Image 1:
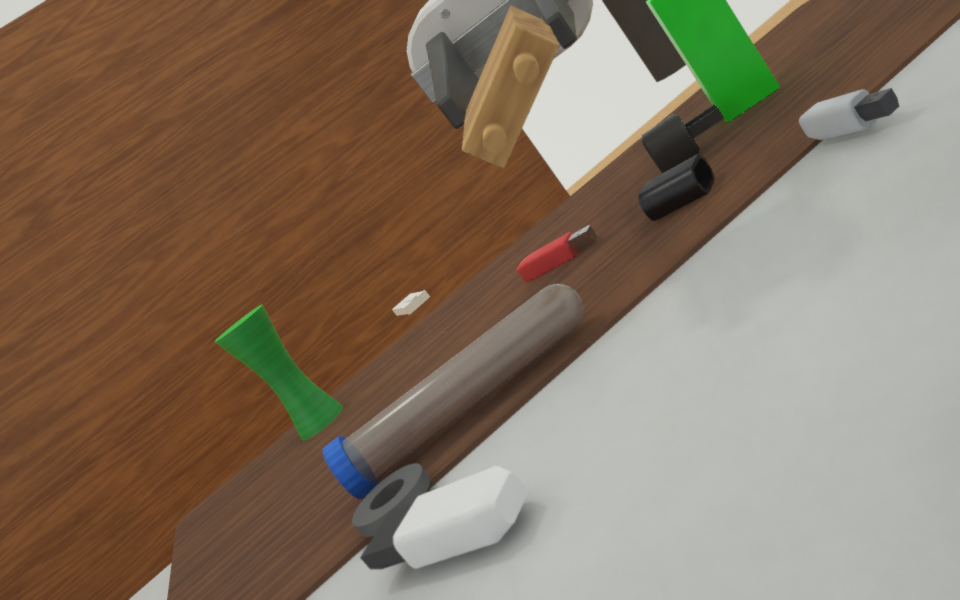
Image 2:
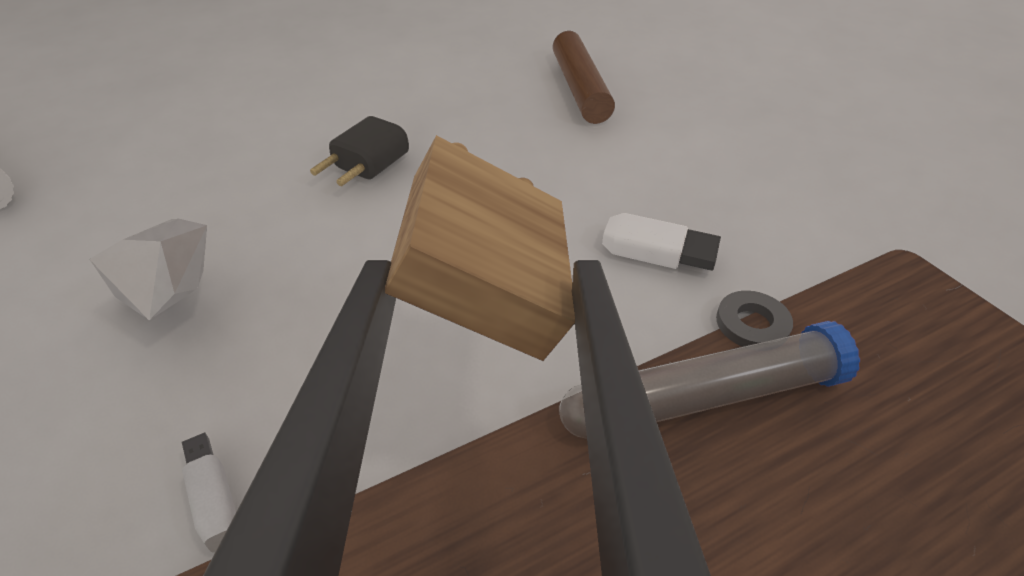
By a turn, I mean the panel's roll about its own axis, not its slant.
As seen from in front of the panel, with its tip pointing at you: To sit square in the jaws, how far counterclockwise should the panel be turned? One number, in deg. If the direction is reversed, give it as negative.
-30

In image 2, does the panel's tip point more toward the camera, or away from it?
Away
